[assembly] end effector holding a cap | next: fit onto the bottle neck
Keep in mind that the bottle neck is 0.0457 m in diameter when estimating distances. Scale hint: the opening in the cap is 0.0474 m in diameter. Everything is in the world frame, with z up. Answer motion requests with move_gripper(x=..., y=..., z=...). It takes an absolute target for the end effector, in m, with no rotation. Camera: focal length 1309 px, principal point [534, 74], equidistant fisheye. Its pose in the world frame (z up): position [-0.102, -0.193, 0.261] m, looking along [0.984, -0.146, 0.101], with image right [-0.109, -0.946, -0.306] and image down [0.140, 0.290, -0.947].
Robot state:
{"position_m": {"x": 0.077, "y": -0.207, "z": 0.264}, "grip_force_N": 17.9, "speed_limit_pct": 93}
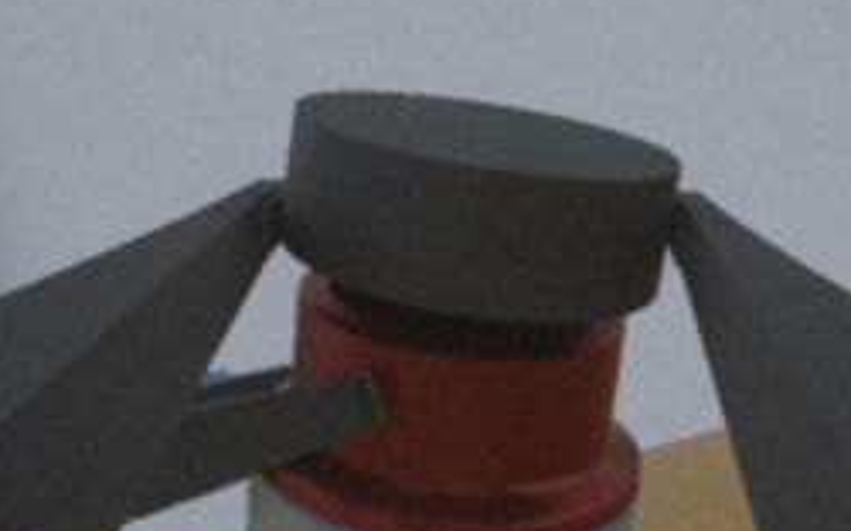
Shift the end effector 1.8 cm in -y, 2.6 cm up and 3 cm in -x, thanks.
move_gripper(x=0.047, y=-0.225, z=0.290)

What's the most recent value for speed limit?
93%
